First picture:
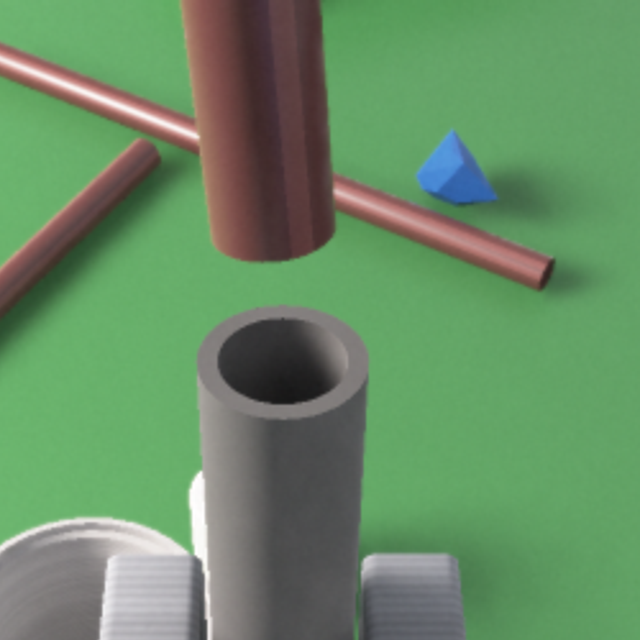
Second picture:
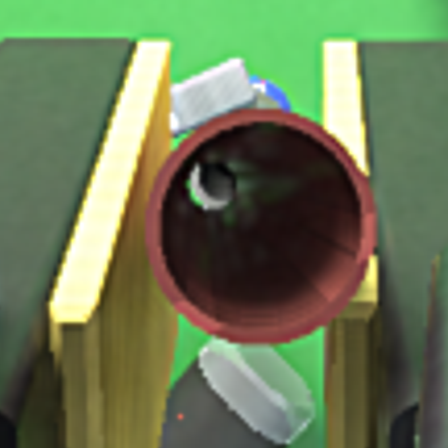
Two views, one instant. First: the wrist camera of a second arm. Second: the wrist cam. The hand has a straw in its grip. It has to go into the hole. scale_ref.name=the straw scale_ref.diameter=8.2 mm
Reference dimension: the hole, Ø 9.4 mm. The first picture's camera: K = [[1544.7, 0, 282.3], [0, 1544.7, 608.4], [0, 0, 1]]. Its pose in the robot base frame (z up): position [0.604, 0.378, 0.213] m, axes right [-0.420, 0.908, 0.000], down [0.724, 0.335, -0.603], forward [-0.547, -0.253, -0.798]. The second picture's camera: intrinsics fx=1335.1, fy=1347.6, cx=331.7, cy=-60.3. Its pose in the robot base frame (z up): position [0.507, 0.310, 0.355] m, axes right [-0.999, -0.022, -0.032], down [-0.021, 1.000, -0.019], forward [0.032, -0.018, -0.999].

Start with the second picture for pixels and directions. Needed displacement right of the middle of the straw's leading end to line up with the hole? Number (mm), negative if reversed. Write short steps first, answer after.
Tip at [212, 184], hole at [226, 174]
Gap along the axis ≈ 12.1 mm
Pushed straight in, it lands at [218, 173]
Its miss has a component of 8.4 px left
Scale that way ≈ 6.09 px/mm
Offset = 8.4 / 6.09 = 1.4 mm
Answer: 1.4
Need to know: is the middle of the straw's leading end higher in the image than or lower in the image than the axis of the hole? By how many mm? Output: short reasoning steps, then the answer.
Tip at [212, 184], hole at [226, 174]
Gap along the axis ≈ 12.1 mm
Pushed straight in, it lands at [218, 173]
Its miss has a component of 0.4 px toward the top of the picture
Scale that way ≈ 6.17 px/mm
Offset = 0.4 / 6.17 = 0.1 mm
Answer: 0.1 mm higher
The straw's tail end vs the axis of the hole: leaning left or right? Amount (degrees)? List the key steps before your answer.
Tip at [212, 184]
50 mm back along its center line: [217, 187]
If it were straight, that would be at [182, 244]
The difference has a component of 33.9 px right
At about 8.46 px/mm, that's 33.9 / 8.46 = 4.0 mm
Its tail end leans asin(4.0 / 50) = 5° that way, so its tip points left
Answer: 5° right
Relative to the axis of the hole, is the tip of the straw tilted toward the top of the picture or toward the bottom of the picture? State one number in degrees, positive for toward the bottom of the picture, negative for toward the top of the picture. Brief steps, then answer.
Tip at [212, 184]
50 mm back along its center line: [217, 187]
If it were straight, that would be at [182, 244]
The difference has a component of 55.3 px toward the top of the picture
At about 8.59 px/mm, that's 55.3 / 8.59 = 6.4 mm
Its tail end leans asin(6.4 / 50) = 7° that way, so its tip points toward the bottom of the picture
Answer: 7
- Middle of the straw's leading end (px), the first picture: [273, 230]
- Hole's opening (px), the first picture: [282, 360]
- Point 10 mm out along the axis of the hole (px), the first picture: [282, 244]
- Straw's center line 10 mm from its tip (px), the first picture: [258, 82]
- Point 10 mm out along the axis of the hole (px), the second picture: [222, 182]
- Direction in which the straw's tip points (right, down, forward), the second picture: [-0.10, 0.17, 0.98]
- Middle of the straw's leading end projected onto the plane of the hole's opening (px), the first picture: [274, 371]
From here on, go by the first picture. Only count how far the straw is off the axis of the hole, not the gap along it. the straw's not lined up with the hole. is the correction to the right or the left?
to the right
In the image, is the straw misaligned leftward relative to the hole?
Yes
